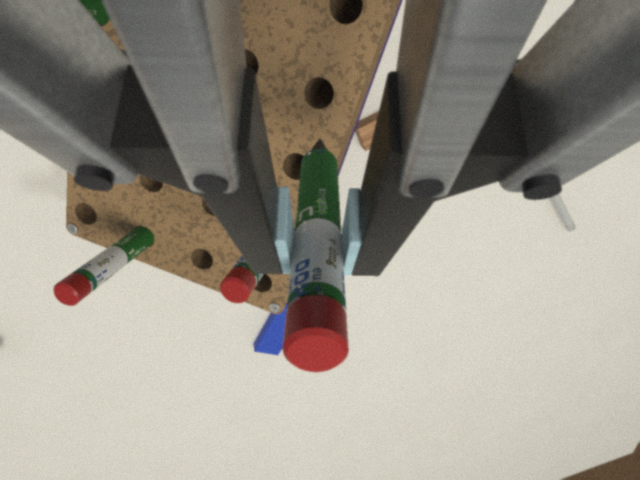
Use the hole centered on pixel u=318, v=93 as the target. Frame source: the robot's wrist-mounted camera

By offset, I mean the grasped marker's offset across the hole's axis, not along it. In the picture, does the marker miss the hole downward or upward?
It misses downward in the picture.

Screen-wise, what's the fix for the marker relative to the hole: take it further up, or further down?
Take it further up on the screen.

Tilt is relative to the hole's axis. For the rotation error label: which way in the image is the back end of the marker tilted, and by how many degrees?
Right, 10°

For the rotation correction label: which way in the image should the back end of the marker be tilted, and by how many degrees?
Left, 10°

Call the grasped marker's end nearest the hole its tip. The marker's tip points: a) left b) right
a

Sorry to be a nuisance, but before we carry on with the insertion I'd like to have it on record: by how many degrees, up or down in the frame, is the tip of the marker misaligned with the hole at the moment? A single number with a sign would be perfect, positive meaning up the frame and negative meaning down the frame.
+10°

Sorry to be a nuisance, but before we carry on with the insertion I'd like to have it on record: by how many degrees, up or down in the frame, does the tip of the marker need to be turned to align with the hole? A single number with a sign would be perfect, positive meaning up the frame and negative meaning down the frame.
-10°

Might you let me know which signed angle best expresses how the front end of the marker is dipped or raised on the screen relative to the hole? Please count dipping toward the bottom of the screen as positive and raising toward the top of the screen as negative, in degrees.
-10°

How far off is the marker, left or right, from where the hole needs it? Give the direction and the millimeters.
7.0 mm right

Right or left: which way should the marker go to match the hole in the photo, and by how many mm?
Left, 7.0 mm
